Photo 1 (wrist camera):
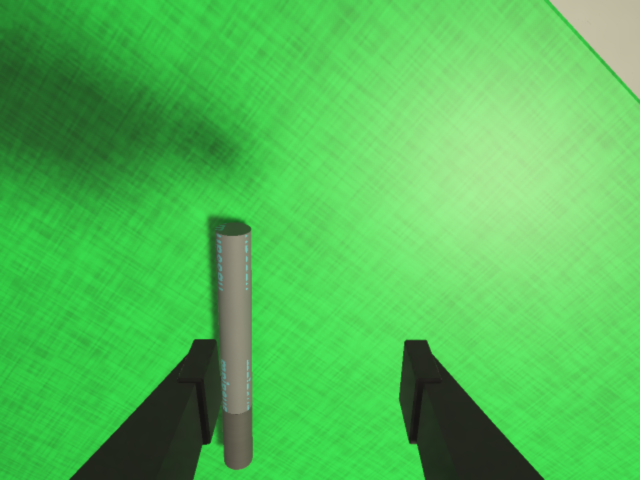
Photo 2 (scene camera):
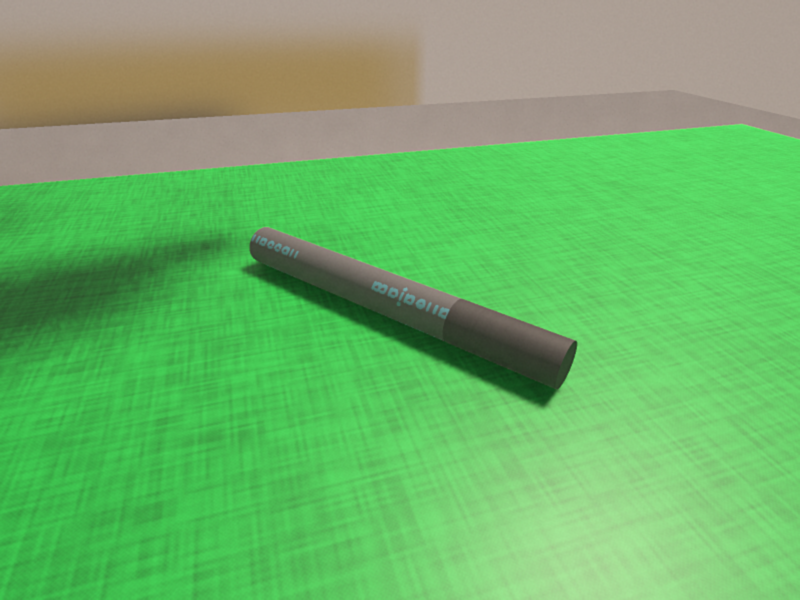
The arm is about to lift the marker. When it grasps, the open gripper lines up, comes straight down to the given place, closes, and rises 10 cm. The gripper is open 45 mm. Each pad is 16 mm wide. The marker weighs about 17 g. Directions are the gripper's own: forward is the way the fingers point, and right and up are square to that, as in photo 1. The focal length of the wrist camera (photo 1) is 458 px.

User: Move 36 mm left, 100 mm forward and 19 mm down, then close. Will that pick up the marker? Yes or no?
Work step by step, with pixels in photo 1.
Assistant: Open fingertips: (186, 260) and (283, 260)
Their height above the table: 5 mm
Way in: clear.
The fingers overlap it by 11 mm from their tips.
Width at the pads: 16 mm
Once gripped, the pads press on it head-on.
Weight: about 17 g
Center of mass: (236, 357), 53 mm horizontally from the middle of where it's gripped
The pads can hold that.
Answer: Yes
